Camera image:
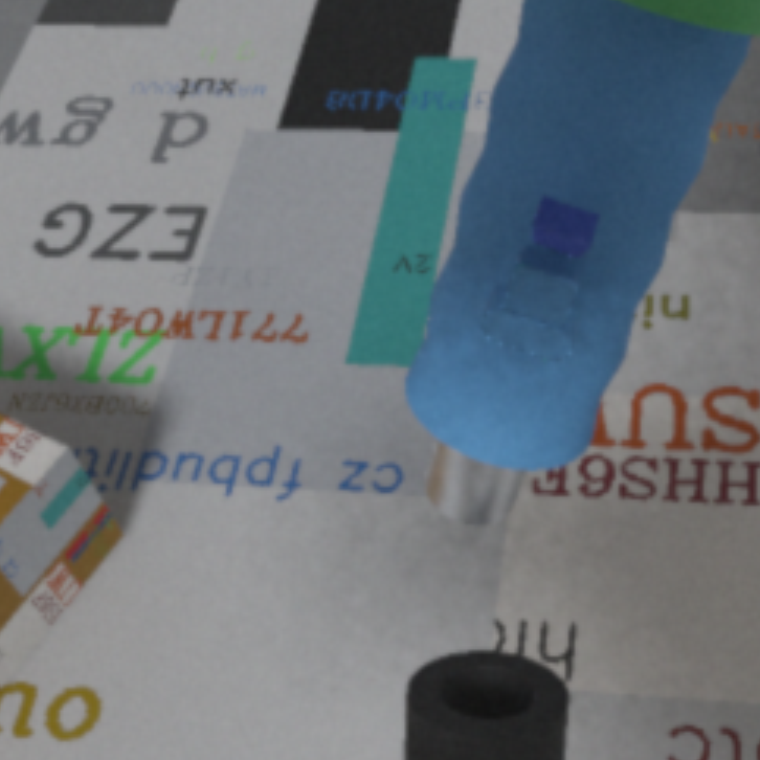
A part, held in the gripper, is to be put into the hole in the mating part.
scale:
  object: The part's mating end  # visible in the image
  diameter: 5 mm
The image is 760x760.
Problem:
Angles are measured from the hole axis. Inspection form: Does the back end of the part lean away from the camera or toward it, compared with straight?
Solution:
The back end leans 17° toward the camera.

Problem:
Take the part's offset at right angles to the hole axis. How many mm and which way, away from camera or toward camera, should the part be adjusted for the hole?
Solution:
1.1 mm toward the camera.

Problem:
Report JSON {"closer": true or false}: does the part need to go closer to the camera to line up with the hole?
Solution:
{"closer": true}

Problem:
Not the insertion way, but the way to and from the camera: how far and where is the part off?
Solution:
1.1 mm too far from the camera

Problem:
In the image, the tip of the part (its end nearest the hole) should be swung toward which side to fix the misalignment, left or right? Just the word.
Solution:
right

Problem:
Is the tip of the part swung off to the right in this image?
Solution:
No.

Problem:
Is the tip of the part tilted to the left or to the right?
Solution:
The tip is tilted to the left.

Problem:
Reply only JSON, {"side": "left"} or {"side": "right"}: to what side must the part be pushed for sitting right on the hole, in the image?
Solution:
{"side": "right"}

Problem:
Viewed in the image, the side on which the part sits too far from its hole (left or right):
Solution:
Left

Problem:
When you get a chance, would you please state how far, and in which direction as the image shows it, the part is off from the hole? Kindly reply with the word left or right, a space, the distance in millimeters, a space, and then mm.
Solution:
left 1.6 mm
